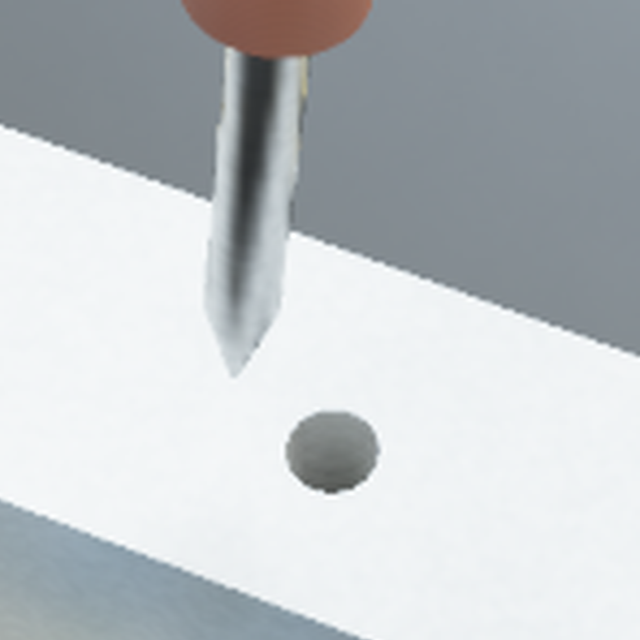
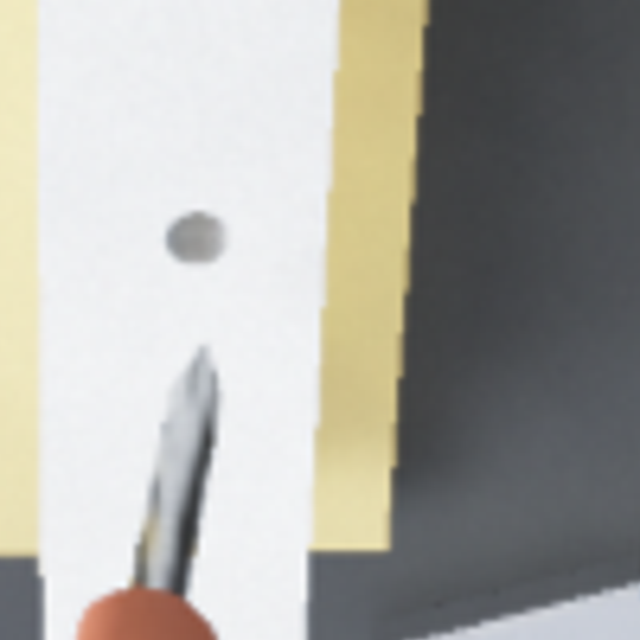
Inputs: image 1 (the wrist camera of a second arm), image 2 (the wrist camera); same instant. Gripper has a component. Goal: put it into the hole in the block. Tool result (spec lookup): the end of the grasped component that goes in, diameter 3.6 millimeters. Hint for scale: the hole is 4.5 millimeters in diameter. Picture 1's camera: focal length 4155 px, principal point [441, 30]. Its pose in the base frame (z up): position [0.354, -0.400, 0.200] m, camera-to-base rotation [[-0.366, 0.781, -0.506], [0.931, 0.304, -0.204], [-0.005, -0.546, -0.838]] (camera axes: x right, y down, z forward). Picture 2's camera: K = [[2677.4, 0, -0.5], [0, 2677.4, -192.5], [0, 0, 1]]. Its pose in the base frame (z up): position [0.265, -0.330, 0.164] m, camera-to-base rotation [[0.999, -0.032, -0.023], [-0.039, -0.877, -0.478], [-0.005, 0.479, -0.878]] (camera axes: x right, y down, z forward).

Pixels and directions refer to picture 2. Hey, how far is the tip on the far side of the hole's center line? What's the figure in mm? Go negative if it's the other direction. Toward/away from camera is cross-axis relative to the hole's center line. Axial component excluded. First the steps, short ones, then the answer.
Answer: Picture 2: tip at [206, 344], hole at [197, 239]
Picture 1: tip at [234, 373], hole at [332, 451]
Let g be the gap along the axis, d the offset away from picture 2's camera, and s the offset to the right in picture 2
s ≈ -0.1 mm
In picture 2 it looks 6.7 mm out along the axis: 0.61 g + 0.79 d = 6.7
In picture 1 it looks -4.3 mm across the axis (right is positive): -0.93 d - 0.36 s = -4.3
Solving: g = 4.9 mm, d = 4.7 mm
=> 4.7
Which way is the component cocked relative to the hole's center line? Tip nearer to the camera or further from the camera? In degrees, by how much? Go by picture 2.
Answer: 3° further
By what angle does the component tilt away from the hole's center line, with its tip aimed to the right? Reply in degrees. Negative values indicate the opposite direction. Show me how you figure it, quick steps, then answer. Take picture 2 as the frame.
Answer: Tip at [206, 344]
20 mm back along its center line: [165, 557]
If it were straight, that would be at [227, 571]
The difference has a component of 60.9 px to the left
At about 17.3 px/mm, that's 60.9 / 17.3 = 3.5 mm
Its rear end leans asin(3.5 / 20) = 10° that way, so its tip points to the right
=> 10
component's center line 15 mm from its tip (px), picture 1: [256, 168]
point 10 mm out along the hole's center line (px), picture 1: [326, 349]
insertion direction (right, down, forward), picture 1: [0.00, 0.55, 0.84]
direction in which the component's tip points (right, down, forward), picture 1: [-0.10, 0.66, 0.74]
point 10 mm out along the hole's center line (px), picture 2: [207, 339]
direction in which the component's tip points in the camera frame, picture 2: [0.19, -0.44, 0.88]
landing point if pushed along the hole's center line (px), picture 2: [201, 295]
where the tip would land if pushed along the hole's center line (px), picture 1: [239, 423]
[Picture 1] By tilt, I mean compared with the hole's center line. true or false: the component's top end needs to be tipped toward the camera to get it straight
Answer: true
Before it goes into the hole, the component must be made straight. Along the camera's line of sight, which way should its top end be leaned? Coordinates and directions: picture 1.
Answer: Toward the camera
